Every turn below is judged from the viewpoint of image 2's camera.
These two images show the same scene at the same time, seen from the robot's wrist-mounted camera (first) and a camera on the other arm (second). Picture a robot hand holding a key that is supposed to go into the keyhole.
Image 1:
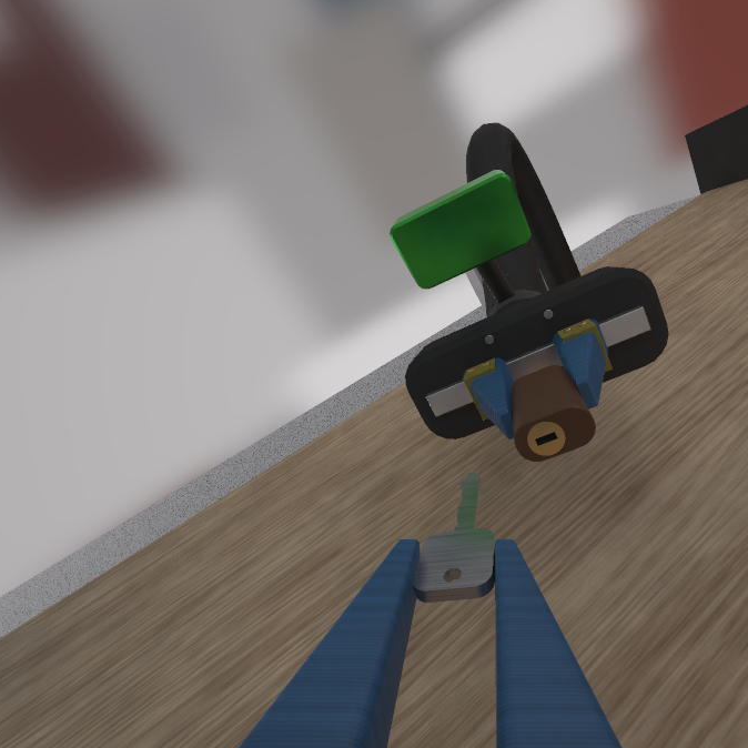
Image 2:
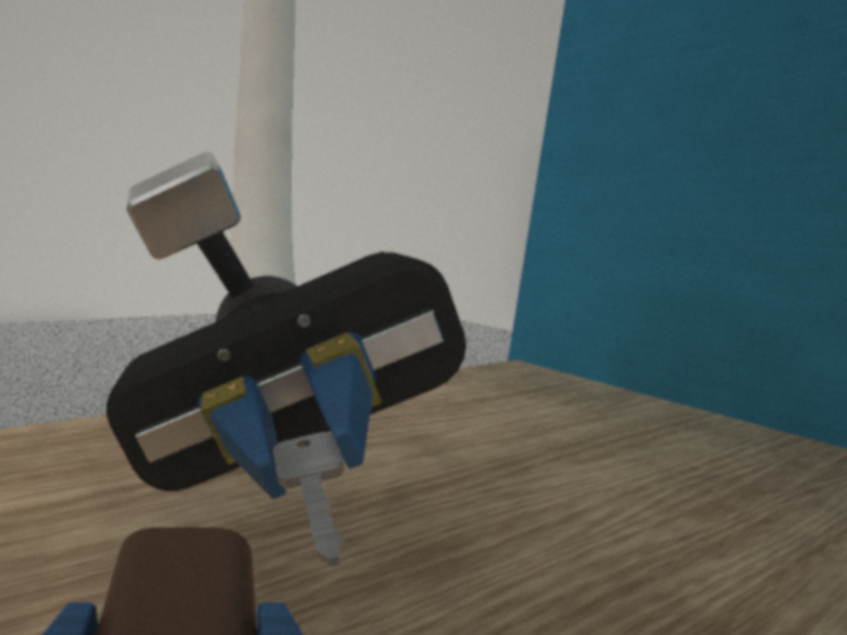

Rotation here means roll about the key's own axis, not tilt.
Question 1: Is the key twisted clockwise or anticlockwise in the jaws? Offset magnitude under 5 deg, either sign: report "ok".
clockwise
